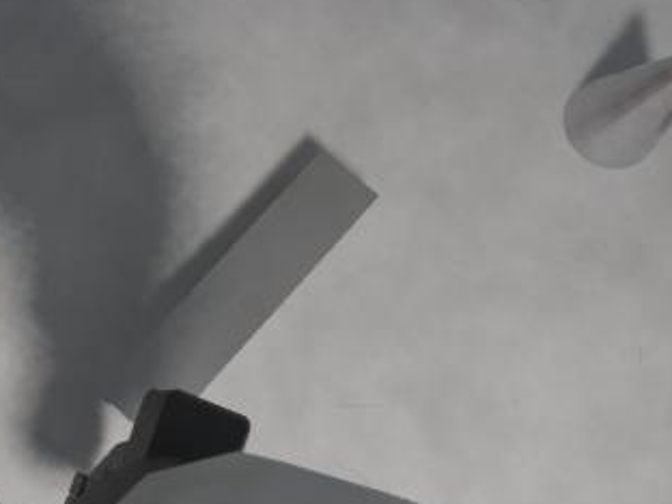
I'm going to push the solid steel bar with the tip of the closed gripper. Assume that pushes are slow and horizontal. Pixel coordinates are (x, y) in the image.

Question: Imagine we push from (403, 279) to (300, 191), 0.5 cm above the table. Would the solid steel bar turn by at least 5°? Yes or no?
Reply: Yes
